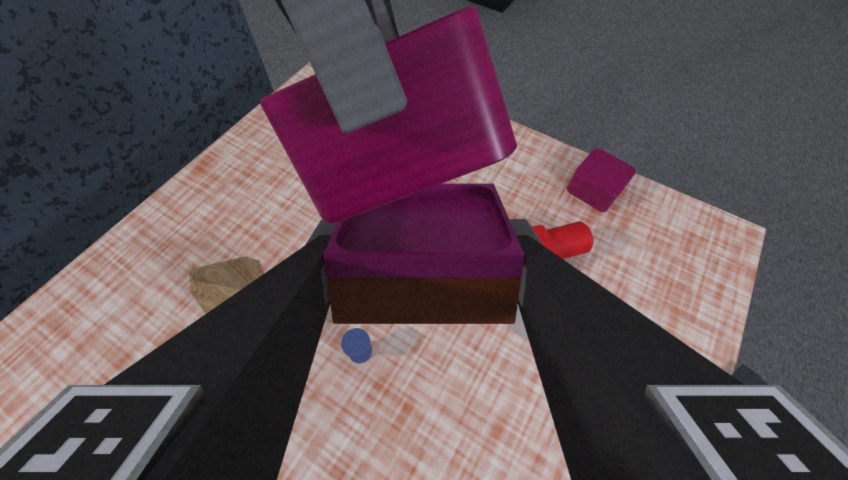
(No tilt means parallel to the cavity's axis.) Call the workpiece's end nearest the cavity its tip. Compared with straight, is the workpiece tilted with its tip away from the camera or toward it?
It's tilted with its tip toward the camera.
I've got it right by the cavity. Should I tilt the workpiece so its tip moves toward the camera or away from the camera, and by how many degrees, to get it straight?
Tip away from the camera, 4°
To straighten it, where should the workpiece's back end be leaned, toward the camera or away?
It should be leaned toward the camera.
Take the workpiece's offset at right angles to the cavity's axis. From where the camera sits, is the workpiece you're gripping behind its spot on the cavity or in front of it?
In front
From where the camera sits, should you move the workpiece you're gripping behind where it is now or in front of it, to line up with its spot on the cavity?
Behind
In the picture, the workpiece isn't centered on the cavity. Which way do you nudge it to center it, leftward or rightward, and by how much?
Rightward, 1.5 mm
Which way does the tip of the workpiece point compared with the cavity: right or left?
Right
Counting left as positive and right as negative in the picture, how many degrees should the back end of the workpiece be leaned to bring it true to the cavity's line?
-22°
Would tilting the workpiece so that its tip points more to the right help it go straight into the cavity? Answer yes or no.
no
